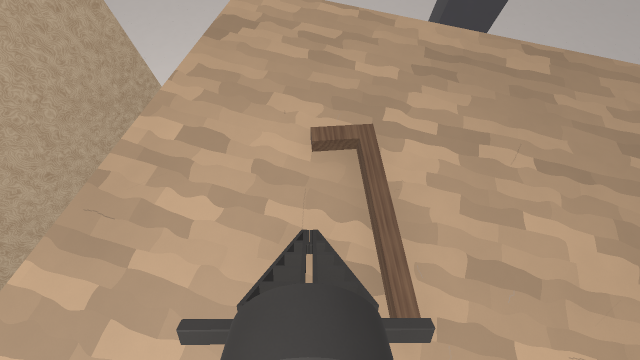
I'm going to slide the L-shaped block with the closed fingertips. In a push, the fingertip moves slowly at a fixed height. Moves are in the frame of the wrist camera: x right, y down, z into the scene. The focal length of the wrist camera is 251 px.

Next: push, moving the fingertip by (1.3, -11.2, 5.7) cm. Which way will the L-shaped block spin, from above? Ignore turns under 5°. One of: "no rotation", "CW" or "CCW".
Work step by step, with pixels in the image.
The push goes from (309, 234) to (325, 103).
In the image, it goes mostly up.
The center of mass is at (371, 197).
The push's line passes left of the center of mass.
Pushing up, left of the center of mass, turns it clockwise.
Answer: CW
